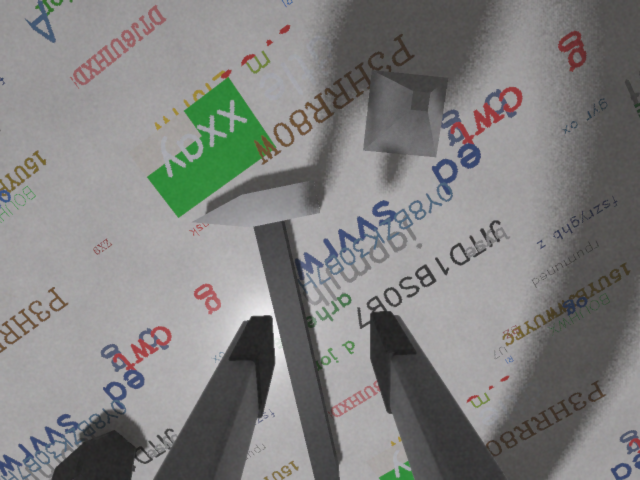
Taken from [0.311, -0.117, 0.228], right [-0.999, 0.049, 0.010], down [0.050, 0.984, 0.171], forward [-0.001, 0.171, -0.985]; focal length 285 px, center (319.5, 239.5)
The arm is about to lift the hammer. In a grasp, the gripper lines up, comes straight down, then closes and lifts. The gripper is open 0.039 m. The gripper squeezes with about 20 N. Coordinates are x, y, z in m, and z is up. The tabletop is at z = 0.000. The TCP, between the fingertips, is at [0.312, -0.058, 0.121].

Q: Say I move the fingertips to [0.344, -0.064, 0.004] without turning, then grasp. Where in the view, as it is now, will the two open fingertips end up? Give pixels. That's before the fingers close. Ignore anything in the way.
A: [255, 260] and [303, 258]

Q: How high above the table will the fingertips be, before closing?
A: 0.004 m

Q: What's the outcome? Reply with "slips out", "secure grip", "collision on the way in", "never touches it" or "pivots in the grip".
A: secure grip

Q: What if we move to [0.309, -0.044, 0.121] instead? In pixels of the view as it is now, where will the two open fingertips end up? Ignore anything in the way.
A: [283, 371] and [377, 368]

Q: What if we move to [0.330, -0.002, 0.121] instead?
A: [241, 459] and [329, 455]
